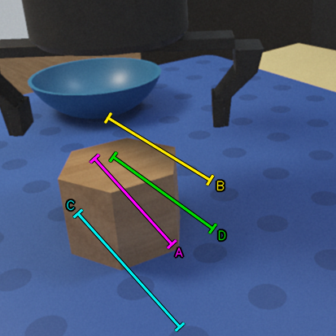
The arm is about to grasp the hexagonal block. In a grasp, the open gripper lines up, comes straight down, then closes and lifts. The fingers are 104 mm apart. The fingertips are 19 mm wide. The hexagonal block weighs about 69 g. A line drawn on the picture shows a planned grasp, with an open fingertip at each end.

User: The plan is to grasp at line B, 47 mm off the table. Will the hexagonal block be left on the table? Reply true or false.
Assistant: true
